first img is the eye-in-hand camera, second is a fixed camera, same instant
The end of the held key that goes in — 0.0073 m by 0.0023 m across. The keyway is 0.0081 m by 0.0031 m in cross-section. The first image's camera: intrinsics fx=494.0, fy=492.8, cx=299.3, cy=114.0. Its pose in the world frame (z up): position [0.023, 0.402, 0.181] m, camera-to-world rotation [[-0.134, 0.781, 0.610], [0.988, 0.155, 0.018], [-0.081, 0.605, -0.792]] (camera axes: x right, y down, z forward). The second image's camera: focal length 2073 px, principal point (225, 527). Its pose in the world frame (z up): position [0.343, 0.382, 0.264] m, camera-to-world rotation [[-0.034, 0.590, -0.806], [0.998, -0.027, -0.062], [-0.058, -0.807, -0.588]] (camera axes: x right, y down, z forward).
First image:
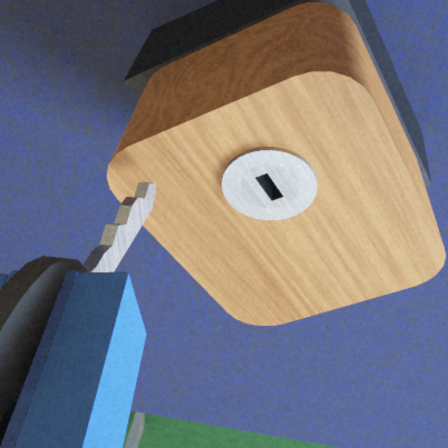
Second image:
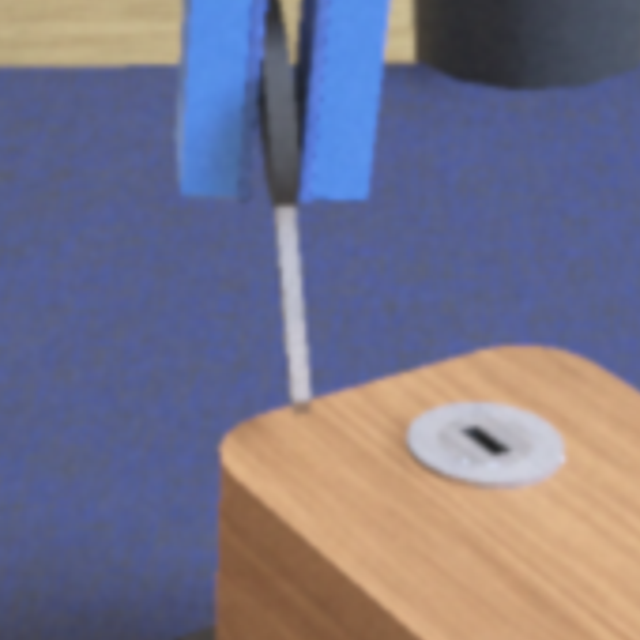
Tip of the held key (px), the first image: (150, 186)
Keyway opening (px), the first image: (269, 187)
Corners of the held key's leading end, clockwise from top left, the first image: (144, 181), (155, 182), (156, 191), (145, 190)
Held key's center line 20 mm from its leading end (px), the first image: (109, 248)
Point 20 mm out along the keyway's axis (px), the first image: (265, 259)
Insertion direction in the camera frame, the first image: [-0.01, -0.57, 0.82]
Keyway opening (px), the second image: (485, 440)
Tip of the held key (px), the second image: (301, 411)
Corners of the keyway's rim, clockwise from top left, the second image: (458, 430), (476, 425), (512, 451), (494, 457)
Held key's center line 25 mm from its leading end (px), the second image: (286, 235)
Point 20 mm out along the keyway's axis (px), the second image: (499, 310)
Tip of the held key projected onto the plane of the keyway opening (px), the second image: (300, 433)
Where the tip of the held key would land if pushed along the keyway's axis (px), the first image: (154, 175)
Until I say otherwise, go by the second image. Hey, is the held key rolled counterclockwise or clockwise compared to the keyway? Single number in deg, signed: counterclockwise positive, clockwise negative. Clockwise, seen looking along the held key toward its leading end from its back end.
-28
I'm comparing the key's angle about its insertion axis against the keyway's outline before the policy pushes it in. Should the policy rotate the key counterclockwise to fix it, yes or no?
Yes.
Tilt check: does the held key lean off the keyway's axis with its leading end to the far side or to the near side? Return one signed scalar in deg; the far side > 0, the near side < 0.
-8
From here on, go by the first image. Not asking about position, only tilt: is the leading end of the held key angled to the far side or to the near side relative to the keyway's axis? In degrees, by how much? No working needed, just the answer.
Far side, 8 degrees
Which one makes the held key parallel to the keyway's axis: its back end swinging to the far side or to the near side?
Far side
